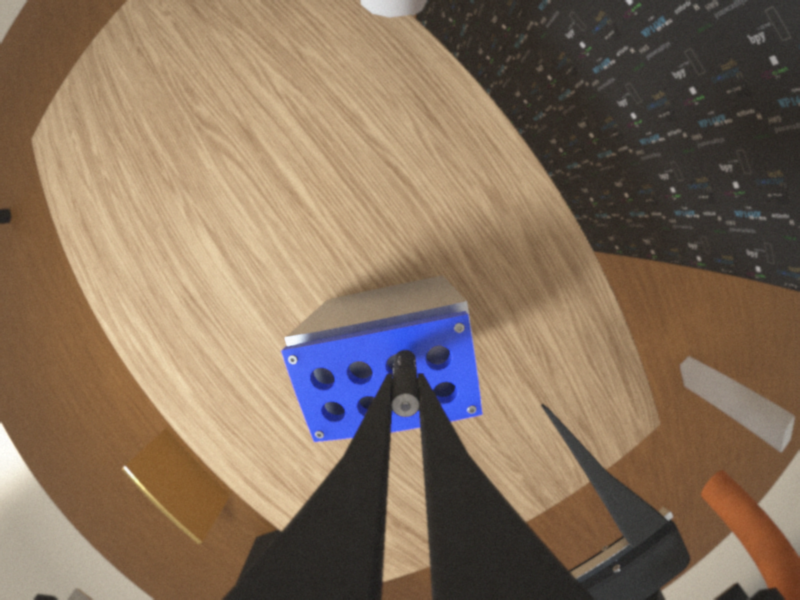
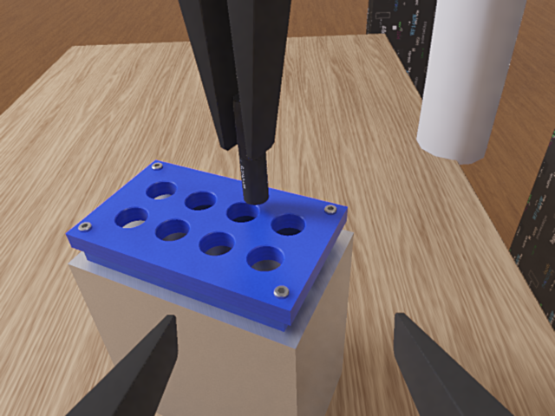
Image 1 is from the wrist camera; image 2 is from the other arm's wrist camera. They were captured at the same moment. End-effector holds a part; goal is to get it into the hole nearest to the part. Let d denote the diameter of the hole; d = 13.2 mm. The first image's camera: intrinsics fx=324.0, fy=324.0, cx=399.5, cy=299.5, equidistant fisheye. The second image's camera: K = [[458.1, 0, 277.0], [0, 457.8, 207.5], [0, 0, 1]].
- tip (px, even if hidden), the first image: (405, 359)
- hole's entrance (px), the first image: (399, 366)
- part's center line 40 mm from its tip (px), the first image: (405, 400)
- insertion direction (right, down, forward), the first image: [0.01, -0.20, 0.98]
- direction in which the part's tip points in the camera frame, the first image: [0.01, -0.20, 0.98]
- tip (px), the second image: (256, 198)
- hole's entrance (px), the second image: (242, 211)
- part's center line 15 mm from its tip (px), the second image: (253, 166)
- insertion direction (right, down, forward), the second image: [0.04, 0.78, 0.62]
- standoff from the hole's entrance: 4.7 mm
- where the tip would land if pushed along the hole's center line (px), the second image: (257, 207)
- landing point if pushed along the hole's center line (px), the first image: (404, 355)

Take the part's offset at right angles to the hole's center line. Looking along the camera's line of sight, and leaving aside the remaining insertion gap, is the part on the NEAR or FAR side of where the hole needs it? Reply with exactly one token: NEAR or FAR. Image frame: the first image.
NEAR

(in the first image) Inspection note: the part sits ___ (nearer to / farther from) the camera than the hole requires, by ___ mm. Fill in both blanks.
Nearer to, 5.6 mm

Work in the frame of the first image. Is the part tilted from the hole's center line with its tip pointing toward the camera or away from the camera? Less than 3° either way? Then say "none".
none

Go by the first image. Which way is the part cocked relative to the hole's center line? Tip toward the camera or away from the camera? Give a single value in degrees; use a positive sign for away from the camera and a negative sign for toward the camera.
0
